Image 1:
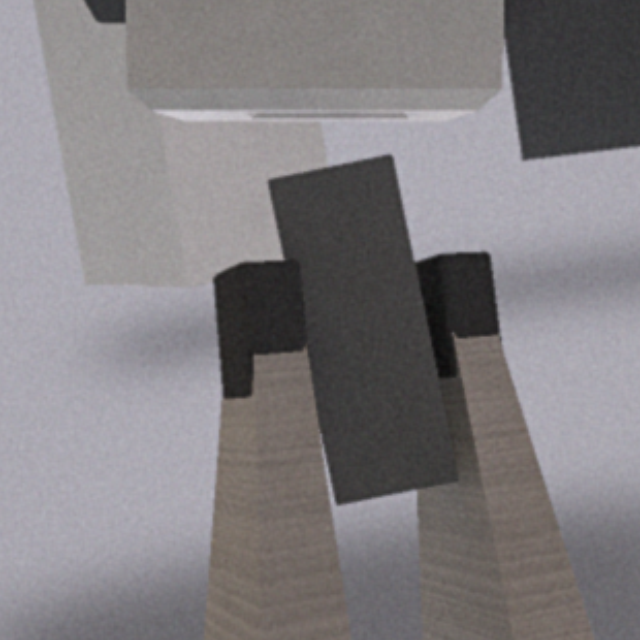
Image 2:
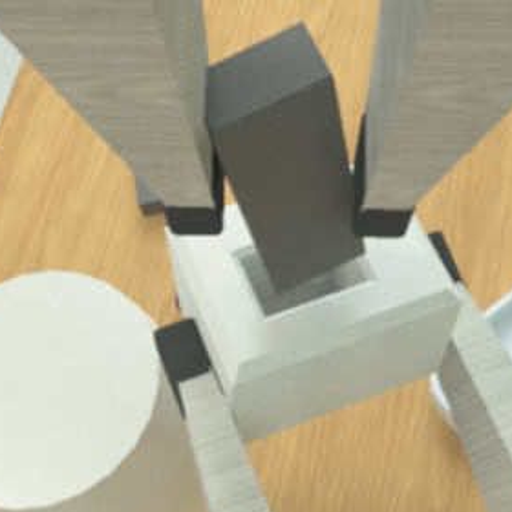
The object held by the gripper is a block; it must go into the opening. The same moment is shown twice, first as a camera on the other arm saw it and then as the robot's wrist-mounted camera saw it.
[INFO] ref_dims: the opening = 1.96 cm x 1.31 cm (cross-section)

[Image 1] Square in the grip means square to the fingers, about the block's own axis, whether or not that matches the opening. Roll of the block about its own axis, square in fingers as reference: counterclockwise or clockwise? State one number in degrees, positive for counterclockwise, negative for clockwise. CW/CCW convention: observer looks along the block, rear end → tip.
24
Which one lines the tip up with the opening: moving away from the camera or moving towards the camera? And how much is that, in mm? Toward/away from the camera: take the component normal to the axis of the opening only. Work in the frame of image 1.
Away, 2 mm
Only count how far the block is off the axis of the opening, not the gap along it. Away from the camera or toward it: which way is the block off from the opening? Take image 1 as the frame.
toward
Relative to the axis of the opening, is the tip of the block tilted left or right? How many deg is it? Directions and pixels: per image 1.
Left, 12 degrees
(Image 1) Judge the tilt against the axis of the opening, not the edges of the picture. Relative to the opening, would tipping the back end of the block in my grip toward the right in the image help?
No
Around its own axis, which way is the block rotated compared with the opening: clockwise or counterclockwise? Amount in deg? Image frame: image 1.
0 degrees
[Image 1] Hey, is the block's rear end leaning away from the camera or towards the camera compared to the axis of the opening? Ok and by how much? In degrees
0 degrees
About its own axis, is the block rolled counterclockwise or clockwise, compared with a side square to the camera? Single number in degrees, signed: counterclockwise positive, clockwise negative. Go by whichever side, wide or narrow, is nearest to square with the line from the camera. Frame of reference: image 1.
-1
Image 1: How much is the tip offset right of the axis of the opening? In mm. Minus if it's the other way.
0
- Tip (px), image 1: (329, 166)
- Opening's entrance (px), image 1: (331, 115)
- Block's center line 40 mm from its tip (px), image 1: (389, 459)
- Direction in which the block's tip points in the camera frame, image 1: [-0.20, -0.98, -0.06]
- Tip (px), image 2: (310, 252)
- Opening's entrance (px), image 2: (303, 266)
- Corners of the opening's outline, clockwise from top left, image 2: (237, 254), (338, 220), (368, 277), (265, 314)
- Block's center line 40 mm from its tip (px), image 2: (262, 93)
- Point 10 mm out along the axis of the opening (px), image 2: (304, 232)
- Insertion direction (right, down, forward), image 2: [0.00, 0.37, 0.93]
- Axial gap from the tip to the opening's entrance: 7 mm
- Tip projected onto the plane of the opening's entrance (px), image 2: (309, 274)
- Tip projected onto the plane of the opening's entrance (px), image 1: (329, 114)
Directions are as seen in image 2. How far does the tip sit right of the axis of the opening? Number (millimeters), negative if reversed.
1
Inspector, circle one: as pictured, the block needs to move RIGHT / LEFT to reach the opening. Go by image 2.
Left
